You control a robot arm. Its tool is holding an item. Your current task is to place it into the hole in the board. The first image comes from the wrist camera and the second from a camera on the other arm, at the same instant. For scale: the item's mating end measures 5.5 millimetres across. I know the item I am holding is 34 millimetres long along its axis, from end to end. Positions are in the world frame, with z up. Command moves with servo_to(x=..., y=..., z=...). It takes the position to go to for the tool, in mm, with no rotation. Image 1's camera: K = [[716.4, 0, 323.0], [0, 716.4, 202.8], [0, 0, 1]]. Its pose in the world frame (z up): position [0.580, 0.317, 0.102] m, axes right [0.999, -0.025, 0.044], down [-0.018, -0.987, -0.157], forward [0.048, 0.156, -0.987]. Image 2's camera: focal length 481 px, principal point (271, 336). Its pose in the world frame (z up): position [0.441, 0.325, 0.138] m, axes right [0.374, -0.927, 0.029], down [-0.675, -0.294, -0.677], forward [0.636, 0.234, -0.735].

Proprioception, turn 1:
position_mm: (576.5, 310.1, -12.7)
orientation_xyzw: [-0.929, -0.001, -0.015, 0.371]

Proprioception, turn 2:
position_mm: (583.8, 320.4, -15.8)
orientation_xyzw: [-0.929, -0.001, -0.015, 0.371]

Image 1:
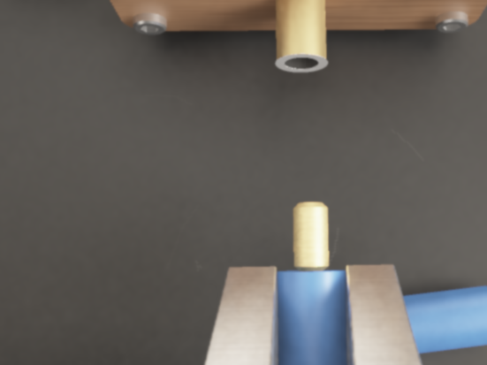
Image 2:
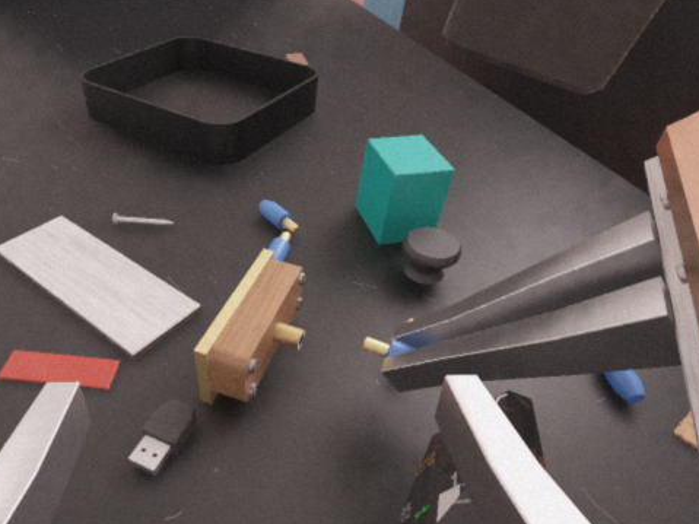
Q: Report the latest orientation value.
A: [-0.929, -0.001, -0.015, 0.371]
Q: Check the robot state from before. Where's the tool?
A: (583.8, 320.4, -15.8)
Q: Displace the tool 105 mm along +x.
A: servo_to(x=688.8, y=320.4, z=-15.8)
